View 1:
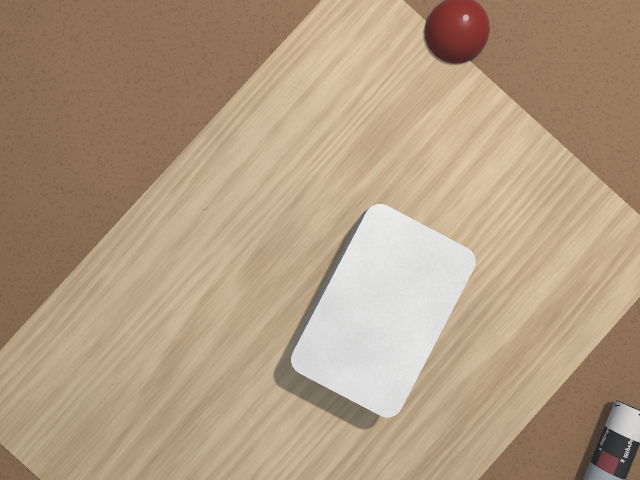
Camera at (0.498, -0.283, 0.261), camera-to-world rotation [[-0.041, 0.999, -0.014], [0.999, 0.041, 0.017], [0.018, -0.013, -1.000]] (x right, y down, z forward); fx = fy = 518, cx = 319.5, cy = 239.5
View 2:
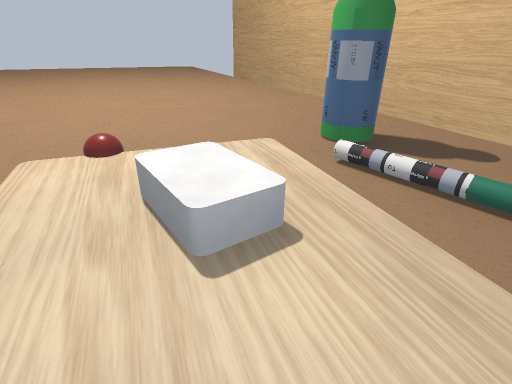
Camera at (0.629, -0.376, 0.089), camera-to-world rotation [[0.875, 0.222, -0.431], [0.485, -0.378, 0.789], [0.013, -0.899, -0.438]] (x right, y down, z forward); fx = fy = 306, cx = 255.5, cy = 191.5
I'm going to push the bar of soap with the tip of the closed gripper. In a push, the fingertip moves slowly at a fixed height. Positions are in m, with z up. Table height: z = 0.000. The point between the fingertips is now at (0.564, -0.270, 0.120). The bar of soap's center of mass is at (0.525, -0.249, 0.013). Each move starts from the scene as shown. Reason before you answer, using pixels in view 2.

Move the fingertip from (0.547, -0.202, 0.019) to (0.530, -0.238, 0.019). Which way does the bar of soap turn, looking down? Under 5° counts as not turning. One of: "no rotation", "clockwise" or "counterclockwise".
Center of mass: (205, 186)
Path: (273, 159) to (221, 171)
Looking along the push, its line passes 0.001 m right of the center of mass.
That leaves almost no lever to turn it.
Answer: no rotation

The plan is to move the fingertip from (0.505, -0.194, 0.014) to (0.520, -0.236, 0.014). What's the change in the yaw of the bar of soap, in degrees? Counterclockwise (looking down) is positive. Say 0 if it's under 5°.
Center of mass: (205, 186)
Path: (228, 152) to (210, 175)
Looking along the push, its line passes 0.001 m right of the center of mass.
The fingertip meets that side 45° from head-on, so it slides along it, and the force ends up right of the center of mass.
That turns it counterclockwise.
Answer: 20
